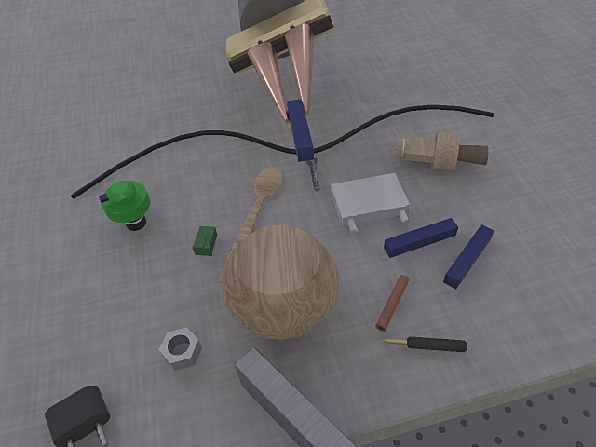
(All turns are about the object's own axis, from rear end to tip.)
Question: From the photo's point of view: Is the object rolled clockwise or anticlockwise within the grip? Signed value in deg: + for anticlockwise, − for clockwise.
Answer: -19
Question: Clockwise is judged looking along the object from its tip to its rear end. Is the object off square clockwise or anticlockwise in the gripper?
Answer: Clockwise
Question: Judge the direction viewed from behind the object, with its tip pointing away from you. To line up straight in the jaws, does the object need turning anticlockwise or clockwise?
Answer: Clockwise
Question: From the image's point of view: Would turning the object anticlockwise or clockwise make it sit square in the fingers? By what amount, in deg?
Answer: Anticlockwise, 19 degrees
